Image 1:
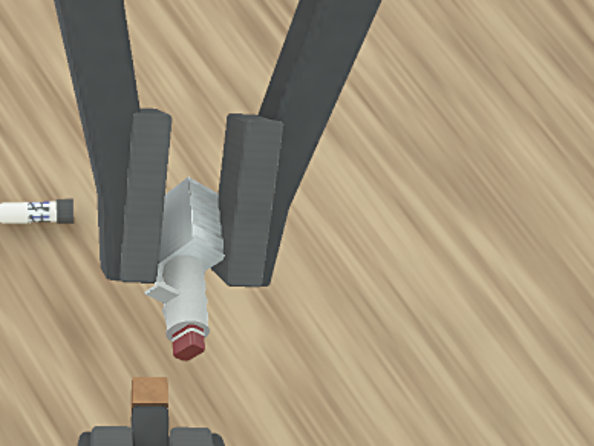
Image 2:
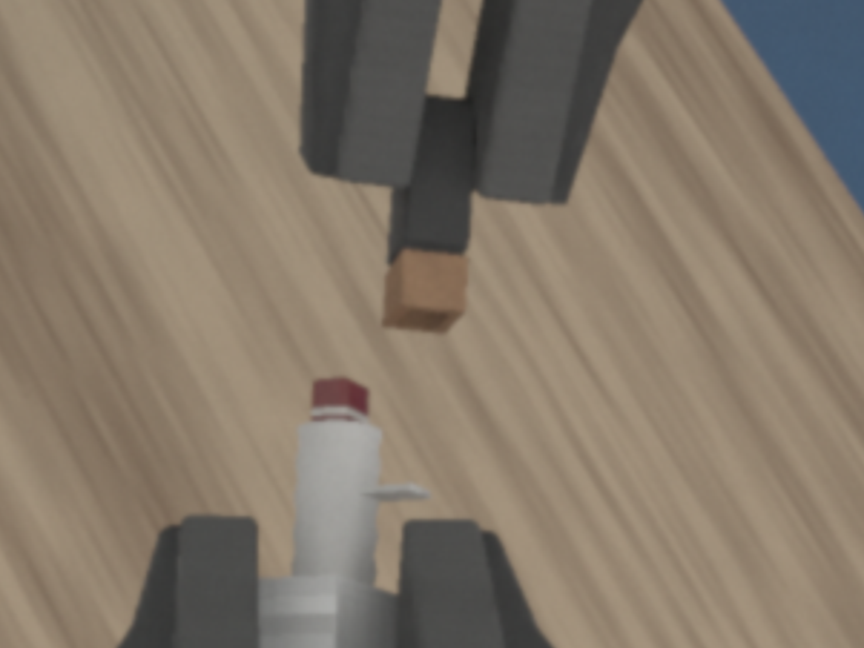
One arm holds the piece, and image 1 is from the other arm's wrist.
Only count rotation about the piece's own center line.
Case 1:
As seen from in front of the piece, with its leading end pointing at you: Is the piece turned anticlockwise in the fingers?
No
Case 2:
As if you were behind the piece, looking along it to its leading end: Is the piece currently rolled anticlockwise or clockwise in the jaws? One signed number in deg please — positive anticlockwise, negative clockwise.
+31
